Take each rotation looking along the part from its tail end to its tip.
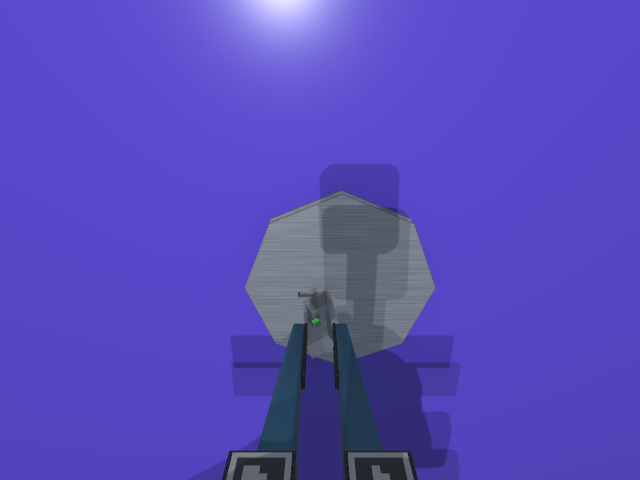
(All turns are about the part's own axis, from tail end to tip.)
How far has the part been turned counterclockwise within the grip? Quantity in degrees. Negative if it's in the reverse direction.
31
